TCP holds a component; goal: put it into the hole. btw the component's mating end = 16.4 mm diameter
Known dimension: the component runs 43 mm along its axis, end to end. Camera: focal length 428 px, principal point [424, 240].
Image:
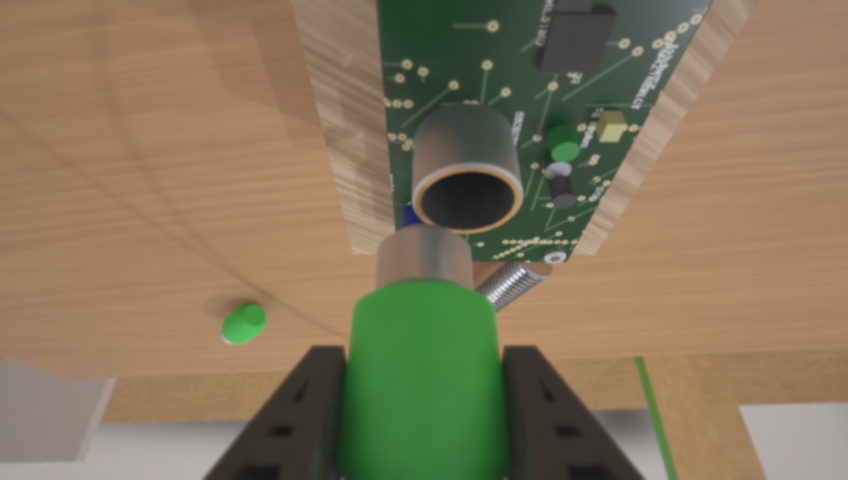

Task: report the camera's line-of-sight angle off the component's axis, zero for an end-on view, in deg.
57°
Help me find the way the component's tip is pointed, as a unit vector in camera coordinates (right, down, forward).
[0.00, -0.83, 0.55]
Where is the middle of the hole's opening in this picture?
[467, 203]
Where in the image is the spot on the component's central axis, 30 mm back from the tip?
[424, 421]
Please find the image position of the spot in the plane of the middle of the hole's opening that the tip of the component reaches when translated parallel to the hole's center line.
[424, 217]
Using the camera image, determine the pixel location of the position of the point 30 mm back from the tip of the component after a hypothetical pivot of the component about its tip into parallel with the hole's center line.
[424, 421]
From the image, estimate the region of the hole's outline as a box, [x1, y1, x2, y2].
[420, 171, 515, 230]
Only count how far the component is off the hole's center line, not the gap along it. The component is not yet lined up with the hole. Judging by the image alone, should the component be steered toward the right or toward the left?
Toward the right
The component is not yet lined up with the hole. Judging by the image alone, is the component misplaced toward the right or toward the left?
Toward the left
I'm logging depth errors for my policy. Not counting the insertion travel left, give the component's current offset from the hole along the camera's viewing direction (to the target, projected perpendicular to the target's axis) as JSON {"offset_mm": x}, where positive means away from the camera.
{"offset_mm": 3.7}
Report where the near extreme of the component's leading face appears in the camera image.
[421, 223]
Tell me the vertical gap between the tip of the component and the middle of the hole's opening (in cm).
0.56 cm
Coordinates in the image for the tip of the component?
[424, 242]
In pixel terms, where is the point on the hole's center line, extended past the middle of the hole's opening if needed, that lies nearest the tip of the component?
[469, 229]
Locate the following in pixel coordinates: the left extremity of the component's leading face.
[392, 243]
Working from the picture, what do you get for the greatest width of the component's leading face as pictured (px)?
64 px
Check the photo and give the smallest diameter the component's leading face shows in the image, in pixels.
35 px
